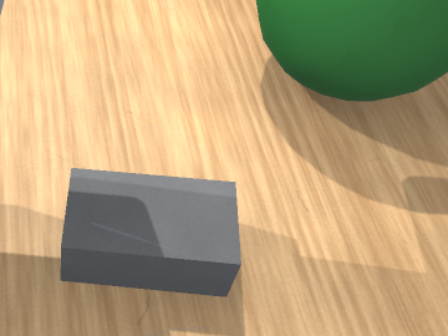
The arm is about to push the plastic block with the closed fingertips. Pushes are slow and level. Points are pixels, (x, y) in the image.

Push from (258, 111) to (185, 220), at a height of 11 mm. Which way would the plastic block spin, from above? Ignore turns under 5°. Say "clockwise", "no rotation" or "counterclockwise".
clockwise
